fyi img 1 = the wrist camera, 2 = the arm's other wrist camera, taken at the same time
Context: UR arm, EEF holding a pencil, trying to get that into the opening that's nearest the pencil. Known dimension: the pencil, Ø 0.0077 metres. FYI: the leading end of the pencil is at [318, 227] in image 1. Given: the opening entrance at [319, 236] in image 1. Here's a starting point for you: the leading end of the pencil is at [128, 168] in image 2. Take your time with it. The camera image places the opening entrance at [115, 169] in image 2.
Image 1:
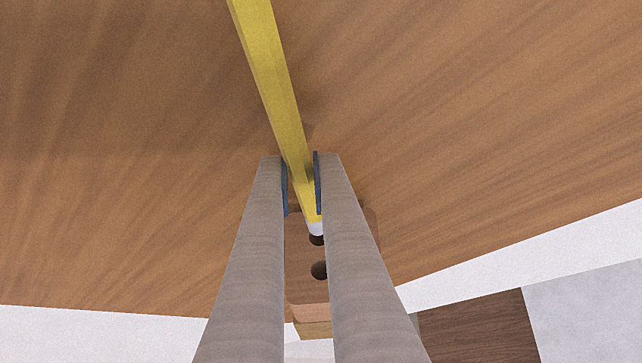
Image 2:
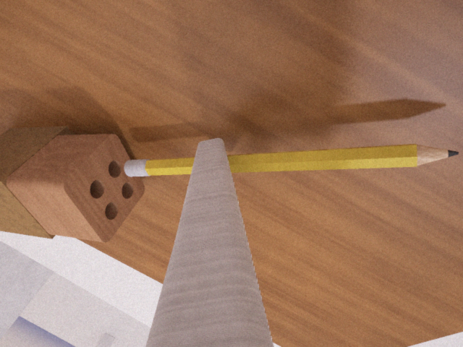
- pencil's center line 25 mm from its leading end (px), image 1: [309, 199]
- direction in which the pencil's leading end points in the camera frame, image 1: [0.11, 0.46, 0.88]
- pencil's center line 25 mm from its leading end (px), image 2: [172, 166]
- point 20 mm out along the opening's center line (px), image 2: [149, 170]
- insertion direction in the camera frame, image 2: [-0.92, -0.03, 0.40]
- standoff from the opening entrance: 7.6 mm
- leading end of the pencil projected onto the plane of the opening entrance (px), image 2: [115, 168]
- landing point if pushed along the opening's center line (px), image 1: [319, 234]
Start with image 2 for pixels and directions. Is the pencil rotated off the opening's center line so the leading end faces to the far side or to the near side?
far side
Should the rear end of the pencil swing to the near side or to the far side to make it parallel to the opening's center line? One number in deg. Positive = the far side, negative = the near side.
2.6
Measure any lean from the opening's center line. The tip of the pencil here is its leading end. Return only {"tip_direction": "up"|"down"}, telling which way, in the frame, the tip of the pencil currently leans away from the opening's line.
{"tip_direction": "down"}
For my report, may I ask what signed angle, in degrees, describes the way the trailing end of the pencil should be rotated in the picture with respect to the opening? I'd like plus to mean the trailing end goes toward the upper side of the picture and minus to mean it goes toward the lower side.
-3.3°
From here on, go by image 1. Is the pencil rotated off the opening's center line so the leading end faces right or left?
right
